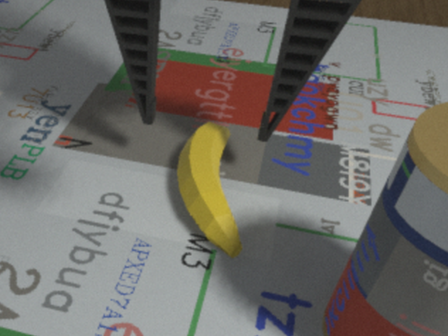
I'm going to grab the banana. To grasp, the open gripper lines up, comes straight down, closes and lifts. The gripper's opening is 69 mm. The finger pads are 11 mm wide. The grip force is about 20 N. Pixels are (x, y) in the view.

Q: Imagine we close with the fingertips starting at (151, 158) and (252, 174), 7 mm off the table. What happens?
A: It's held firmly, and lifts cleanly.
